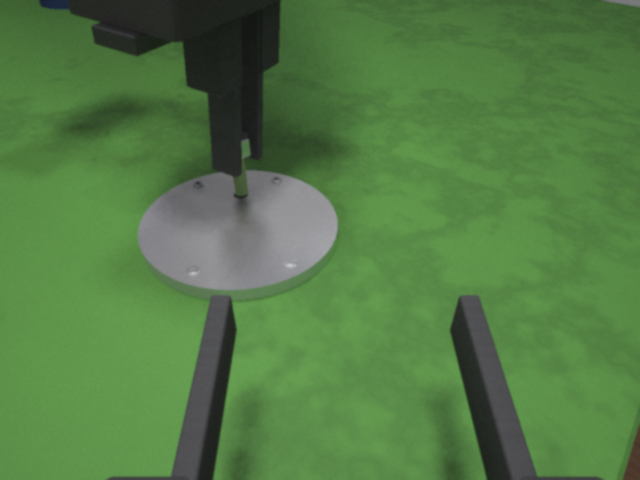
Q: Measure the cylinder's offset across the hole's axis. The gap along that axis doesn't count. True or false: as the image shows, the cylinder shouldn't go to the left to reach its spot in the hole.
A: False

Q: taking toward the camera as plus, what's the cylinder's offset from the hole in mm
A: +2.9 mm

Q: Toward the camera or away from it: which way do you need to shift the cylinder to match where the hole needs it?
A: Away
